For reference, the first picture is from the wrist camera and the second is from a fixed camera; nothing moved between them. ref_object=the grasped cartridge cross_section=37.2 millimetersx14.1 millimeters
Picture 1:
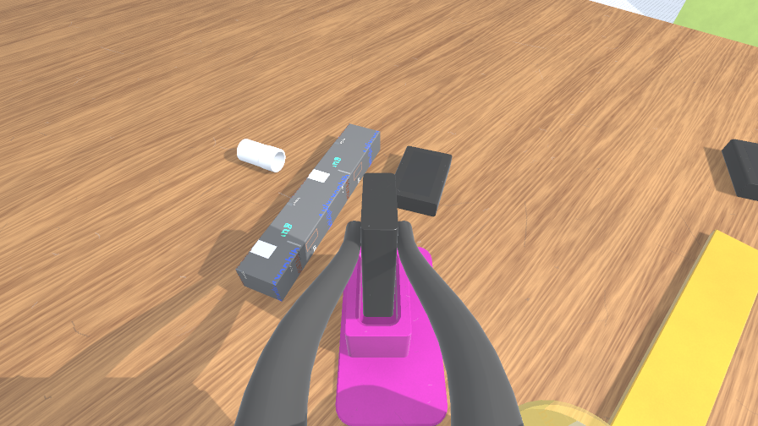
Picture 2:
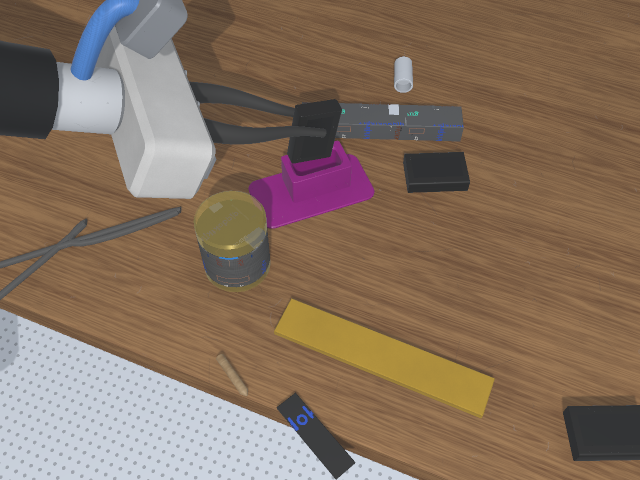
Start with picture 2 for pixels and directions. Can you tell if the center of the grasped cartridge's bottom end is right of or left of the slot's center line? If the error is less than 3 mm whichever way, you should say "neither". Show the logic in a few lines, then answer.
Lower end at (309, 154), slot at (316, 161)
Gap along the axis ≈ 11.6 mm
Pushed straight in, it lands at (309, 163)
Its miss has a component of 7.3 px left
Scale that way ≈ 1.13 px/mm
Offset = 7.3 / 1.13 = 6.5 mm
=> Left

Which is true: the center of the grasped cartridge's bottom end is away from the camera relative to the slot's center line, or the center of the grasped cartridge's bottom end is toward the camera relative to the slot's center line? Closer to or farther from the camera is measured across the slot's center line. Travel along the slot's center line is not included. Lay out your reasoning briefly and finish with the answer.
Picture 2: lower end at (309, 154), slot at (316, 161)
Picture 1: lower end at (378, 285), slot at (378, 285)
Let g be the gap along the axis, d the offset away from picture 2's camera, and s the offset to the right in picture 2
s ≈ -6.5 mm
In picture 2 it looks 5.6 mm out along the axis: 0.65 g + 0.76 d + 0.01 s = 5.6
In picture 1 it looks 0.0 mm across the axis (right is positive): -0.93 d + 0.36 s = 0.0
Solving: g = 11.7 mm, d = -2.5 mm
=> Toward

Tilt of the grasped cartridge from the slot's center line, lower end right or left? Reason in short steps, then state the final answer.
Lower end at (309, 154)
50 mm back along its center line: (317, 112)
If it were straight, that would be at (308, 113)
The difference has a component of 9.1 px right
At about 1.23 px/mm, that's 9.1 / 1.23 = 7.4 mm
Its rear end leans asin(7.4 / 50) = 9° that way, so its lower end points left
=> Left

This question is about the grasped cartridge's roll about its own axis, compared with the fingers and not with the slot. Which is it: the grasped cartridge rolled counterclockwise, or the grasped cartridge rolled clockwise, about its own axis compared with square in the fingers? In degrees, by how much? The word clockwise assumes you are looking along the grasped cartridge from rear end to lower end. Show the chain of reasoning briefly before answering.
Across its lower end, its midline runs from (289, 158) to (328, 151)
Square in the fingers, that would run from (289, 158) to (328, 151)
So it's rolled about 0°
=> 0°

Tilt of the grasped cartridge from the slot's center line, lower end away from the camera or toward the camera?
Toward

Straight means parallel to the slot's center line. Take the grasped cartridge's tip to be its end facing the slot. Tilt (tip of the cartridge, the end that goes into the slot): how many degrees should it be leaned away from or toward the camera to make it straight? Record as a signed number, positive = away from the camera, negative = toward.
3°
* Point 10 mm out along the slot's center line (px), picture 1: (378, 275)
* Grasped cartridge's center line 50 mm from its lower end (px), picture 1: (379, 208)
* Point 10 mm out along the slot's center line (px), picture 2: (316, 153)
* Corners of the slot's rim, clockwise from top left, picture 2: (289, 159), (334, 146), (343, 162), (297, 176)
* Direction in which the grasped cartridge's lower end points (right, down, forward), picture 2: [-0.16, 0.59, 0.79]
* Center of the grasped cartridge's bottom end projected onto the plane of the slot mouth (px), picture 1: (378, 296)
